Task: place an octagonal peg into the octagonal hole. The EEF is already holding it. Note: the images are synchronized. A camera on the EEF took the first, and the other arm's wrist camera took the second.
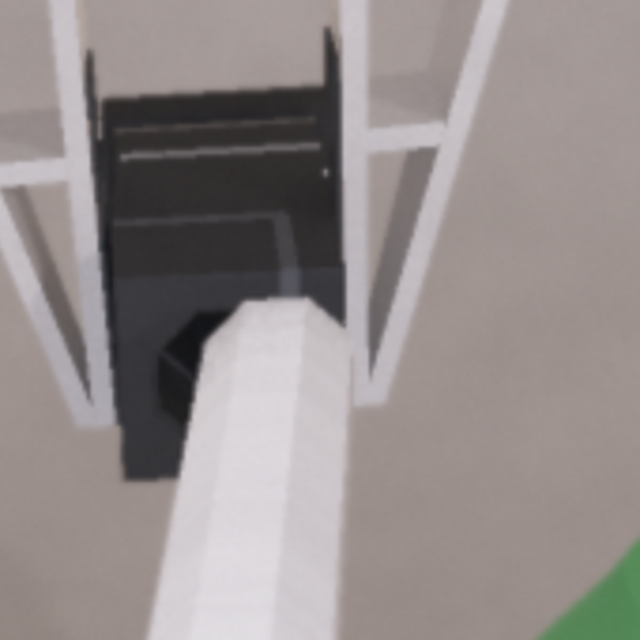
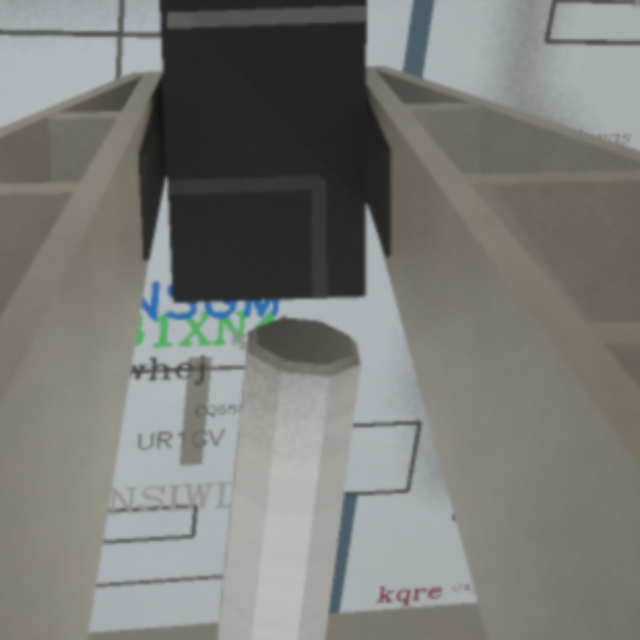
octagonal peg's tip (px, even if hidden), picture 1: (280, 361)
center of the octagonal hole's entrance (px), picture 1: (230, 380)
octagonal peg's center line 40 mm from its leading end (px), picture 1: (251, 597)
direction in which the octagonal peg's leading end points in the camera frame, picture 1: [0.17, -0.59, 0.79]
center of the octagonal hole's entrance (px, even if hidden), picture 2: (263, 263)
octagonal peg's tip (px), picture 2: (304, 340)
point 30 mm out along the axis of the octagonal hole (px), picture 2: (268, 482)
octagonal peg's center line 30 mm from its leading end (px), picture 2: (278, 558)
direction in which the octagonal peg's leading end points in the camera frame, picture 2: [0.08, -0.97, -0.24]
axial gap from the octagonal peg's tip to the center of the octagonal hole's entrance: 7.5 mm
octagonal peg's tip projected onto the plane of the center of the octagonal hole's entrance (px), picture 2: (303, 280)
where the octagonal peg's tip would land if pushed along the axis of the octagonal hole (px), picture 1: (275, 326)

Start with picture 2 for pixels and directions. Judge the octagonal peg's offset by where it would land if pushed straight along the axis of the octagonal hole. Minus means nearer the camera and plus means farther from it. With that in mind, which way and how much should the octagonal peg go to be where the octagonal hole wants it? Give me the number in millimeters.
+5.0 mm

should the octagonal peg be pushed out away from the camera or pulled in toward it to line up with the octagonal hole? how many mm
pushed out away from the camera, 5.0 mm

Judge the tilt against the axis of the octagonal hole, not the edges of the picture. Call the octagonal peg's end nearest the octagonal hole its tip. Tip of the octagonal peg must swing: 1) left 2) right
1

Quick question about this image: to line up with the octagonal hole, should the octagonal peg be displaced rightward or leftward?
It should be displaced leftward.

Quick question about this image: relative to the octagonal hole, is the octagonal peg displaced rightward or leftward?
It's displaced rightward.
